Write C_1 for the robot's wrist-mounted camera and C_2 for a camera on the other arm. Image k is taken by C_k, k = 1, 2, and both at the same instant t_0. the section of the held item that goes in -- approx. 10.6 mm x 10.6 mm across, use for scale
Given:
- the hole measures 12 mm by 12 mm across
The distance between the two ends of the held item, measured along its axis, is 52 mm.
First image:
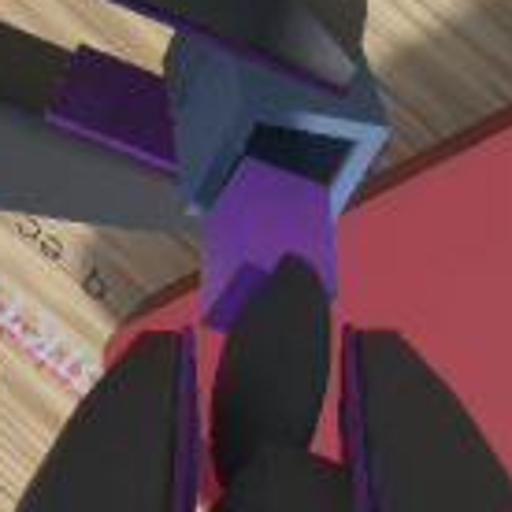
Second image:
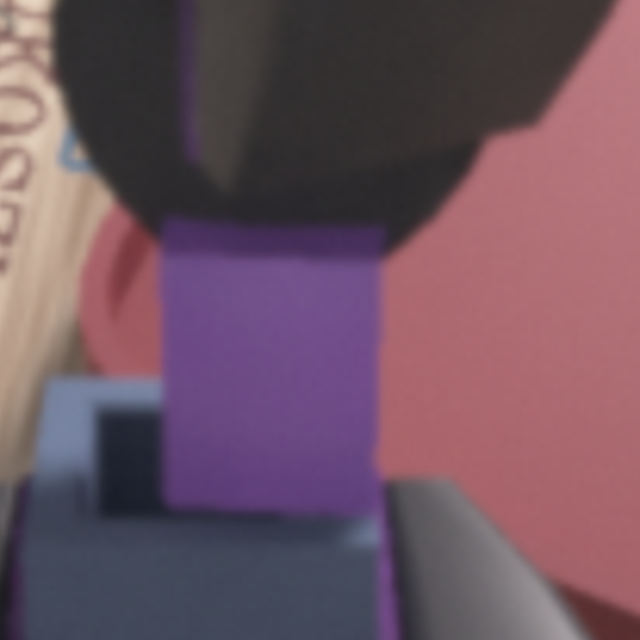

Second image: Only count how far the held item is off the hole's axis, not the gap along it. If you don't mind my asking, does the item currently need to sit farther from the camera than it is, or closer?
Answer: farther
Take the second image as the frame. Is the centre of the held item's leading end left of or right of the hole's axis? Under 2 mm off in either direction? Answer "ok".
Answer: Right
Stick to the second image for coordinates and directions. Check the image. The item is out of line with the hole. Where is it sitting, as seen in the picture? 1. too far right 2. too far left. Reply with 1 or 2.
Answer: 1
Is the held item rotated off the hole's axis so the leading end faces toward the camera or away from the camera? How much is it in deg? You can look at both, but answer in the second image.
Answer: Away, 10°
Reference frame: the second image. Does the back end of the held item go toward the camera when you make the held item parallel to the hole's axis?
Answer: No
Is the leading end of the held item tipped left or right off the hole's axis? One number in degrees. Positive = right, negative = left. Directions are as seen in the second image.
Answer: 0
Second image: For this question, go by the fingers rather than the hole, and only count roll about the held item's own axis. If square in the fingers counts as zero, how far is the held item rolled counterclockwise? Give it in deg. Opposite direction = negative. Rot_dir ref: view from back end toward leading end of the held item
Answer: -28
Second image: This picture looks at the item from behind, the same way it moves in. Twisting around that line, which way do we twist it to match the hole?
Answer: Counterclockwise.
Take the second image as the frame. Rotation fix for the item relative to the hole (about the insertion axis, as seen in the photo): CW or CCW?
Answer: CCW
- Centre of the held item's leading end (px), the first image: (265, 201)
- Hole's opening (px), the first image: (286, 171)
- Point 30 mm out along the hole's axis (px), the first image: (344, 403)
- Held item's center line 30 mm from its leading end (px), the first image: (269, 427)
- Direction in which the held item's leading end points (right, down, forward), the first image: [0.00, -0.60, 0.80]
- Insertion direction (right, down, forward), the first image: [-0.16, -0.64, 0.75]
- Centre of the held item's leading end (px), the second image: (276, 448)
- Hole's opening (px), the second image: (201, 455)
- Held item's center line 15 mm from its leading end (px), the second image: (276, 211)
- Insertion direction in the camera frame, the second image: [0.01, 0.95, 0.31]
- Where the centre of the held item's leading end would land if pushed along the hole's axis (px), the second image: (276, 466)
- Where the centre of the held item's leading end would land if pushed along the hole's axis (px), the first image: (263, 194)
